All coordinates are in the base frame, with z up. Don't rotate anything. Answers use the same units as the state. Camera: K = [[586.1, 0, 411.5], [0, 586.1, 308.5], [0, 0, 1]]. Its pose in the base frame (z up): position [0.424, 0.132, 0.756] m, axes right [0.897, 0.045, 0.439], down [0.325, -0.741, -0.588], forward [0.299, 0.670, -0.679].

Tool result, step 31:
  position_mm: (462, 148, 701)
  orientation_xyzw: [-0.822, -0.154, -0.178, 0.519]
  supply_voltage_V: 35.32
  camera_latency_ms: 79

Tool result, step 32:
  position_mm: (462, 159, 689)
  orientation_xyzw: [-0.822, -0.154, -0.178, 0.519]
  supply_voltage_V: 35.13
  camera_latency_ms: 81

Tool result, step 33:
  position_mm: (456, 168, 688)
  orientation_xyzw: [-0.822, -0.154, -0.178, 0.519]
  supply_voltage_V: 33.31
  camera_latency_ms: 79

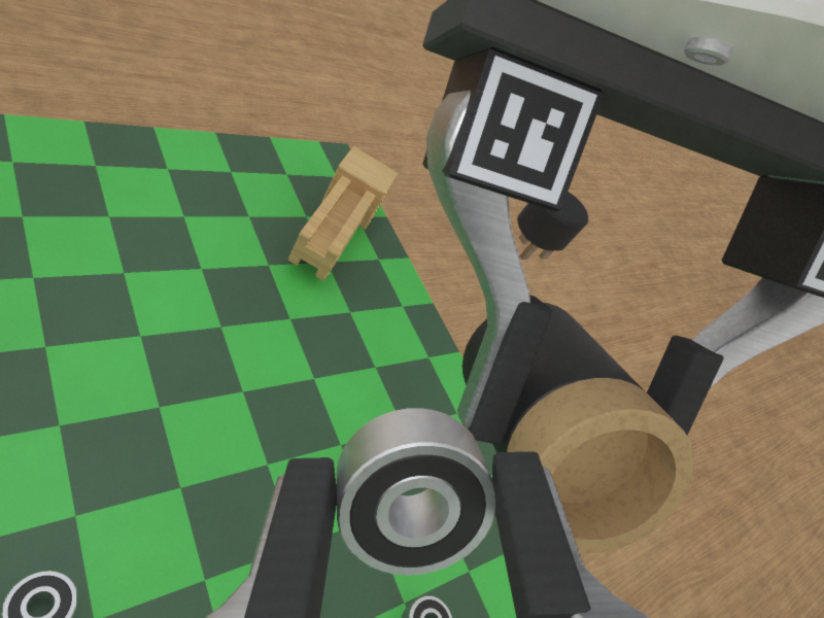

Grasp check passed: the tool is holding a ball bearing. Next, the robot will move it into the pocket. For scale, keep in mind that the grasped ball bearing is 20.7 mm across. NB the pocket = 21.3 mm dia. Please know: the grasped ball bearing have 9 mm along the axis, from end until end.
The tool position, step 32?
(462, 159, 689)
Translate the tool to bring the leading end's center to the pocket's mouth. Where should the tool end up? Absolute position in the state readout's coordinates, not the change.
(488, 171, 694)
